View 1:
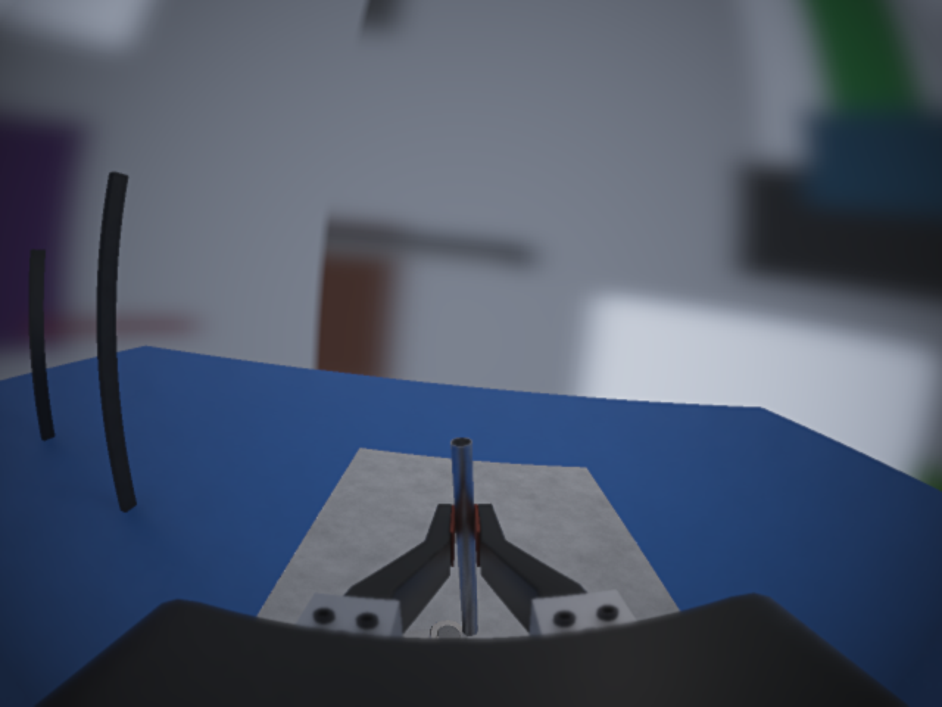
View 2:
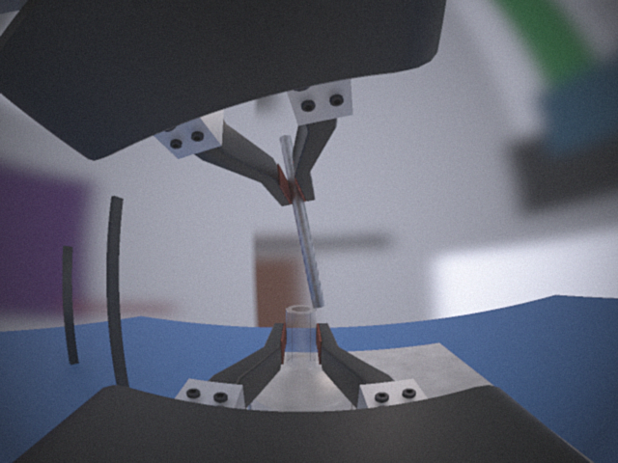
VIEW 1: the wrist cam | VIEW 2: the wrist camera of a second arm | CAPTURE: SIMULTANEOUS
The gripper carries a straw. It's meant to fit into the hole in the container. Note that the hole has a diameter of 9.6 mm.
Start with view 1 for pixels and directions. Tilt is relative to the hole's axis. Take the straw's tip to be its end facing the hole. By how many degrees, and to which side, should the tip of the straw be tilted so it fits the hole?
12° to the left
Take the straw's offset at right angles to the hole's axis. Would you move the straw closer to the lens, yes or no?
Yes
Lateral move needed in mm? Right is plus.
-8.0 mm
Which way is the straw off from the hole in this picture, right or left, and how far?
Right, 8.0 mm
